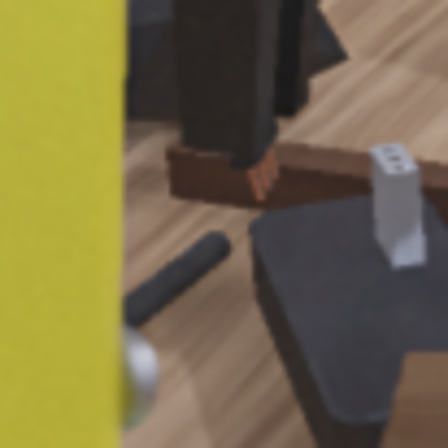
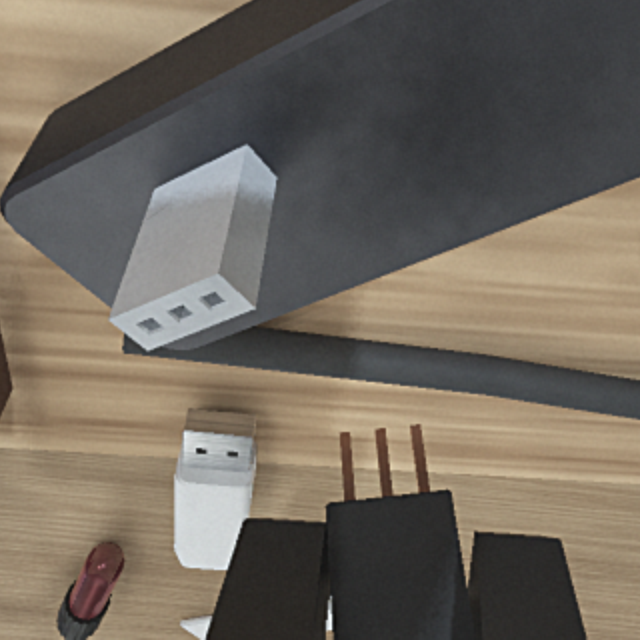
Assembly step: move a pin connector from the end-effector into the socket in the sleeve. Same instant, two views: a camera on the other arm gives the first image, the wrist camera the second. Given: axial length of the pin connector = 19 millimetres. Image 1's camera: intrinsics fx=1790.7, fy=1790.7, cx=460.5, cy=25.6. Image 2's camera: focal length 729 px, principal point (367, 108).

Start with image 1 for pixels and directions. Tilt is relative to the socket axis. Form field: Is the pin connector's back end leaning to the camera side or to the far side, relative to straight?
The back end leans 2° to the camera side.
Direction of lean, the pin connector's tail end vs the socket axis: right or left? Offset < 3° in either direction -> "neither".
left
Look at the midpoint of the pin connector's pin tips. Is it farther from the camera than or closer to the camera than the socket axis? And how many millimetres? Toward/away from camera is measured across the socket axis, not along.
closer, 11 mm
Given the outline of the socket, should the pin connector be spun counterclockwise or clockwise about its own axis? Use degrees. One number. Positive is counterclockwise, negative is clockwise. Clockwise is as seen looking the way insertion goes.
30
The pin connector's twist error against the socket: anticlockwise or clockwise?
The twist error is clockwise.
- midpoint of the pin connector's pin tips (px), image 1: (268, 187)
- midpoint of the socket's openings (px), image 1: (394, 158)
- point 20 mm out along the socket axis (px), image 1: (387, 46)
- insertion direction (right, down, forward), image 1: [0.05, 0.94, 0.33]
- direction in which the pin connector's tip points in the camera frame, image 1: [0.25, 0.89, 0.37]
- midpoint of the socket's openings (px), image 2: (181, 314)
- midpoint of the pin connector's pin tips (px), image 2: (380, 430)
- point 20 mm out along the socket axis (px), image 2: (115, 563)
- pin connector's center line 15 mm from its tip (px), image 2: (399, 611)
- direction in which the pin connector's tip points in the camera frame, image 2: [-0.10, -0.73, 0.67]
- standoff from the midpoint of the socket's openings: 2 mm
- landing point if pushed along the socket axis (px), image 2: (380, 415)
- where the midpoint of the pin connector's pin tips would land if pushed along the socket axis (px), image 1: (269, 196)
